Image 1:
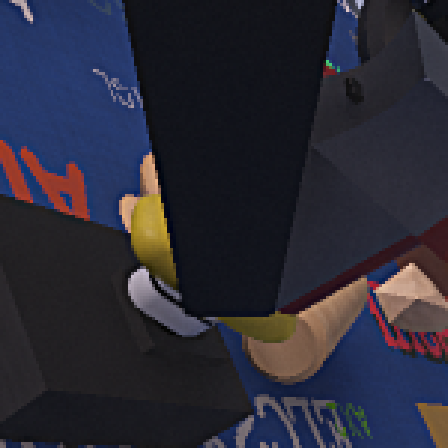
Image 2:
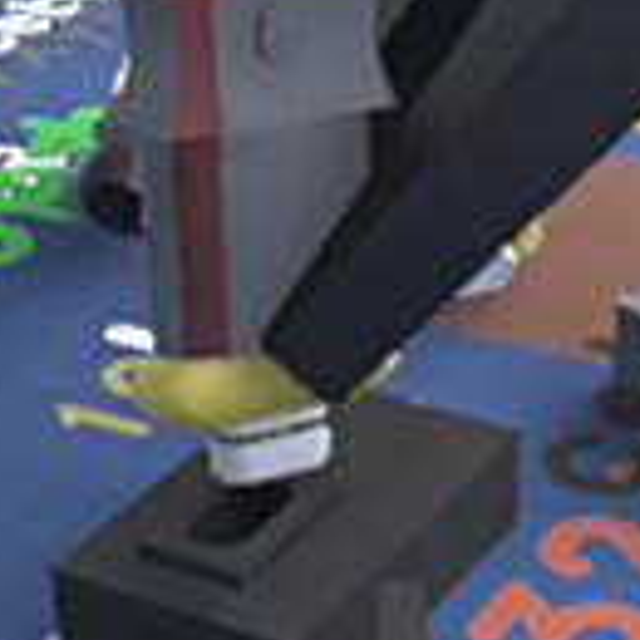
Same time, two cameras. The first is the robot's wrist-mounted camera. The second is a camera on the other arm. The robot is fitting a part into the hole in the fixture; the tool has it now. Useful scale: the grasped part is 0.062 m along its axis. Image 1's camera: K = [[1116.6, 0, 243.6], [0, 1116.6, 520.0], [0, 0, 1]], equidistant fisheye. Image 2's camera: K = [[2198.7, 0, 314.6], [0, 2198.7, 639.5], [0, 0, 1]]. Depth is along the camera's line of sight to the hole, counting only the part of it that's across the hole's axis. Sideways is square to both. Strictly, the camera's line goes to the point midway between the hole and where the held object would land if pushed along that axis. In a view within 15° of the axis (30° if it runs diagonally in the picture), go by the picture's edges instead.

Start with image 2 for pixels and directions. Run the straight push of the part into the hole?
No. Swing the part's back end 9.7° towards the camera, pivoting on its tip. Turn it 27.0° counterclockwise, as seen from its back end. Shift the part 3.8 mm left and 7.1 mm towards the camera. Then slide it straight in.

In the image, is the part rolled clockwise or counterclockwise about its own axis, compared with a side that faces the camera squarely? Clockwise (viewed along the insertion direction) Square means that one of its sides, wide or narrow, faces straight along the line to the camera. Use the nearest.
counterclockwise
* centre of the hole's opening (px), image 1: (177, 315)
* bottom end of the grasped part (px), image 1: (162, 306)
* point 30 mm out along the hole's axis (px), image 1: (322, 220)
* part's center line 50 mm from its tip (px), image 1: (416, 150)
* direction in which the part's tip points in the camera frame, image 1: [-0.73, 0.33, 0.60]
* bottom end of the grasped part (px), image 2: (269, 465)
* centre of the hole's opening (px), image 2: (240, 512)
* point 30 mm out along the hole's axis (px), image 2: (229, 288)
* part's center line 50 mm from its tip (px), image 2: (251, 54)
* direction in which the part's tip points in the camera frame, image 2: [0.03, 0.90, 0.43]
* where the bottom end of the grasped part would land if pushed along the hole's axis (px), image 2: (270, 481)
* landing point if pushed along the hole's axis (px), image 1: (151, 313)
